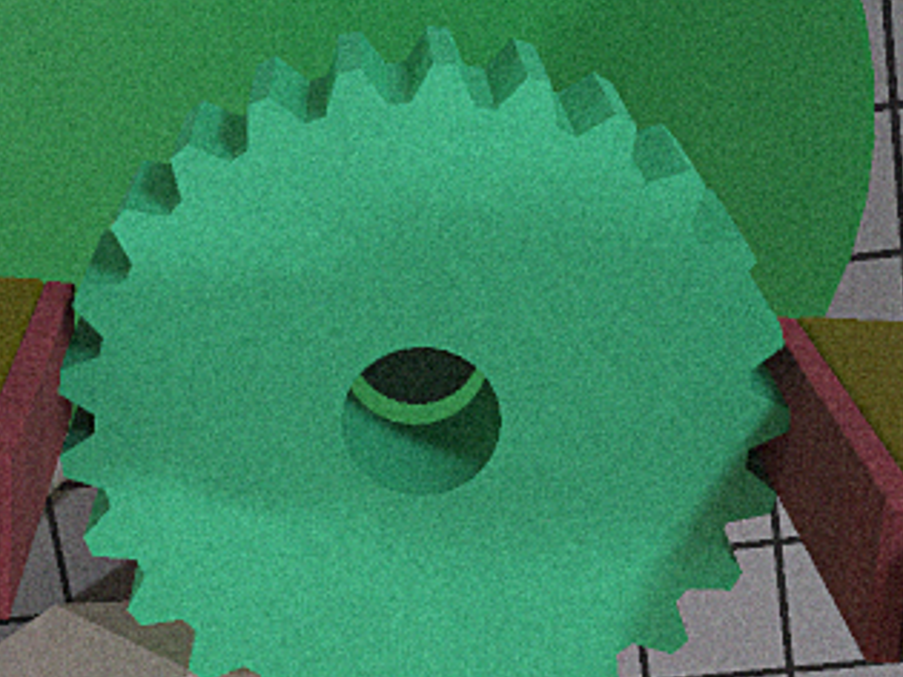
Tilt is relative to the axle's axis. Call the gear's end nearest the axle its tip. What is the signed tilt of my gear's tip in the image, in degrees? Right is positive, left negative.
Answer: -3°
